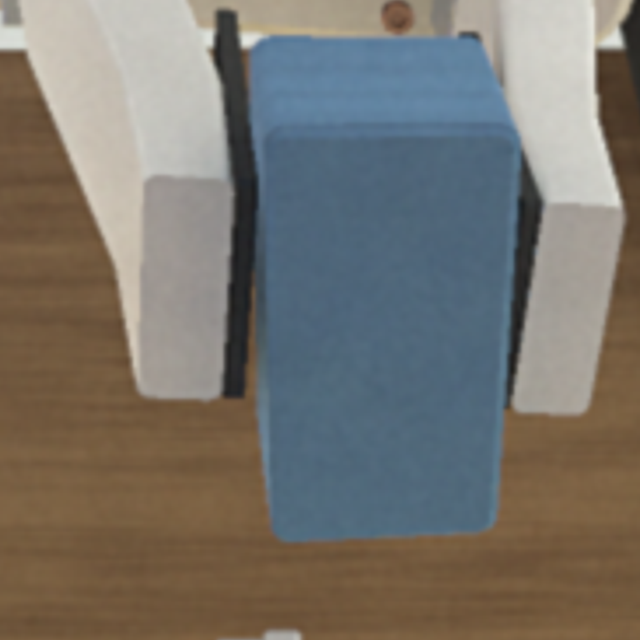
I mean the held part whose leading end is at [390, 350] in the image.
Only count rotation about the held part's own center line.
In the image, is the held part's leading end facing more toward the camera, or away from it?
Toward

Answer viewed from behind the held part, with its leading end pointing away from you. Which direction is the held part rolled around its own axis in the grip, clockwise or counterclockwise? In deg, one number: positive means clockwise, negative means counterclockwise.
4.7

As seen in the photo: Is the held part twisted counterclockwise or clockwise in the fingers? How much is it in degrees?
4.7 degrees counterclockwise
